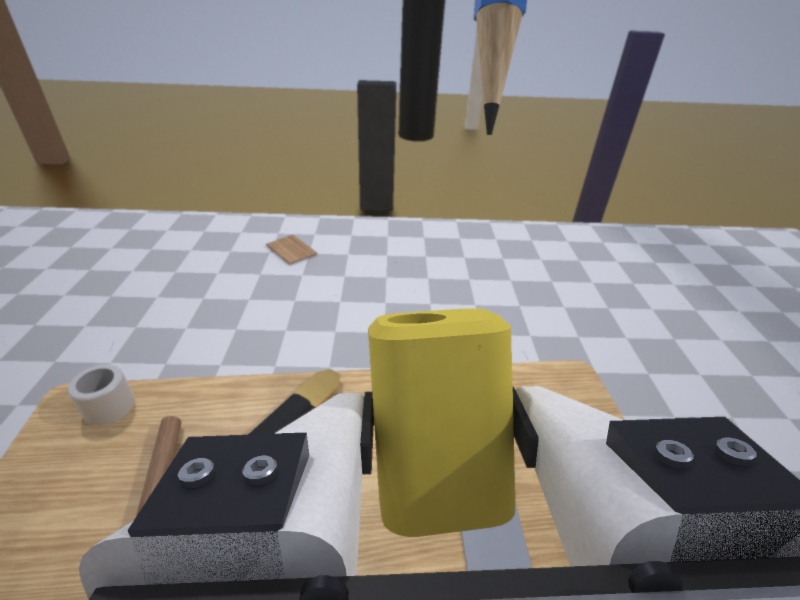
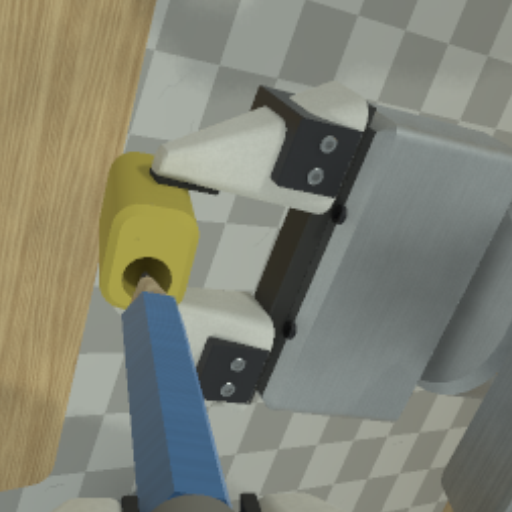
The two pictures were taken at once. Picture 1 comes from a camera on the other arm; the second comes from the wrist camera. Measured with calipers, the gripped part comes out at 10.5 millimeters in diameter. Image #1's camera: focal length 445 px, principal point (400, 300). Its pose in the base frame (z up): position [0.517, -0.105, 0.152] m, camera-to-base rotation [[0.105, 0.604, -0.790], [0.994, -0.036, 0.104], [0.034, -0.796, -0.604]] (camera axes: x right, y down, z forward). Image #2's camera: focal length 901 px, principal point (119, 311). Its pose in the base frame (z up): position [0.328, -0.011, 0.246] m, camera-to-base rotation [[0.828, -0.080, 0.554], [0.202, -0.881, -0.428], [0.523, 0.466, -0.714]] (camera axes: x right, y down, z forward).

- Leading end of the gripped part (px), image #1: (489, 134)
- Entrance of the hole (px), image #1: (416, 318)
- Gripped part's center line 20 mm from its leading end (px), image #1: (497, 32)
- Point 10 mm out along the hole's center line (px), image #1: (414, 267)
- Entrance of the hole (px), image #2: (146, 279)
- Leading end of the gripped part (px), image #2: (145, 274)
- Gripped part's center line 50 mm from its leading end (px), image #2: (165, 392)
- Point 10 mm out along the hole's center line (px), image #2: (149, 299)
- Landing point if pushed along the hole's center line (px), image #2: (137, 204)
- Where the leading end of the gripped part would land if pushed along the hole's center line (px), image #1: (494, 307)

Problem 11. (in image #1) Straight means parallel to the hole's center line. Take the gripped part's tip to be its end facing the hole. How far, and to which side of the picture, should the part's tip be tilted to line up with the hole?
7° to the right

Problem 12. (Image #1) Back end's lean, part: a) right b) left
a

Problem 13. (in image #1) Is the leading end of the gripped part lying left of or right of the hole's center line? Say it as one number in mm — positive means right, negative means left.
15.9

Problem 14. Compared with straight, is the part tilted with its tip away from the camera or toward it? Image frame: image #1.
It's tilted with its tip toward the camera.

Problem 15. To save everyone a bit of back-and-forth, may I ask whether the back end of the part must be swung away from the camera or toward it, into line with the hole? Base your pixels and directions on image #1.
Toward

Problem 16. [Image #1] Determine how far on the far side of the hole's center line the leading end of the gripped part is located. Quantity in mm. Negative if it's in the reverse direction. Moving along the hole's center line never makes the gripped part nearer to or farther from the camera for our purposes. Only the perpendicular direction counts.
10.0

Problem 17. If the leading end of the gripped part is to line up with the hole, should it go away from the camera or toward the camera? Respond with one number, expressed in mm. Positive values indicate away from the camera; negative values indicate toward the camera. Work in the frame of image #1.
-10.0

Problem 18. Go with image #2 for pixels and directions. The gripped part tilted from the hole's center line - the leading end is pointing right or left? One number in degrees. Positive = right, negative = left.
-1

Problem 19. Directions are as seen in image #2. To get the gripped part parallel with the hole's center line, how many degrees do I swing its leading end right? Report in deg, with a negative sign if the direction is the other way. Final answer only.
1
